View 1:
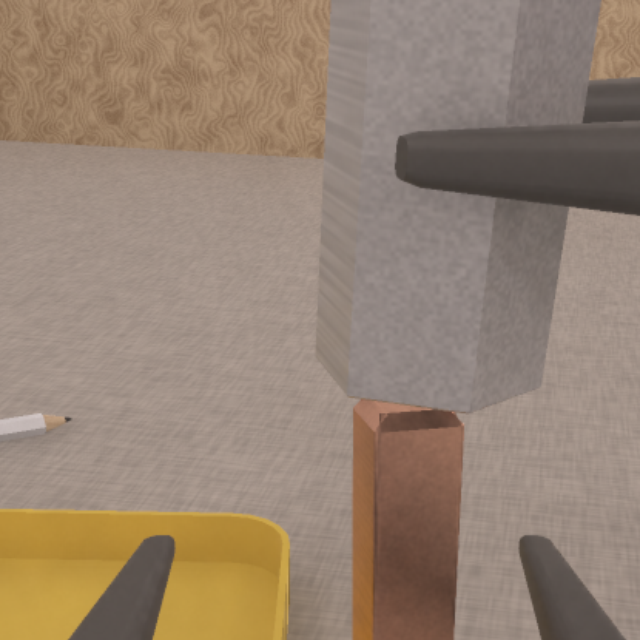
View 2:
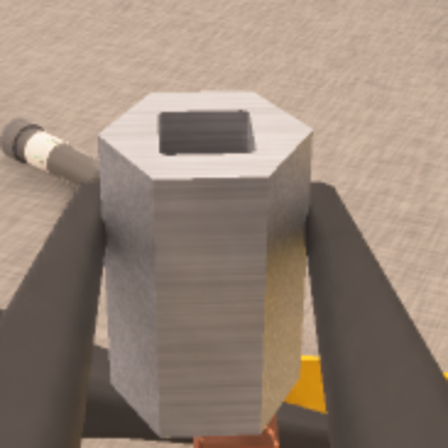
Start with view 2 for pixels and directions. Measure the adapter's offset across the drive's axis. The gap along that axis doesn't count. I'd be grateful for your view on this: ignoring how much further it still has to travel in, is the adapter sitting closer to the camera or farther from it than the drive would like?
closer
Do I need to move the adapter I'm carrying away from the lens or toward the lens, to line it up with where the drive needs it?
I need to move it away from the lens.
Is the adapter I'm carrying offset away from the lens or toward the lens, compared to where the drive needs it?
It's offset toward the lens.
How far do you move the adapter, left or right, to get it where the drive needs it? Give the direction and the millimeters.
5.8 mm right
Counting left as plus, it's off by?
5.8 mm
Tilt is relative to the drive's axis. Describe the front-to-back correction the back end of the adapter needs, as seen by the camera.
Leaning away from the camera
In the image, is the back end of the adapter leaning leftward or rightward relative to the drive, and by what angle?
Leftward, 5°
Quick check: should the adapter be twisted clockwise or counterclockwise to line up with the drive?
clockwise
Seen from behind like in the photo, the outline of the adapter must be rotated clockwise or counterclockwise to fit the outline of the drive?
clockwise
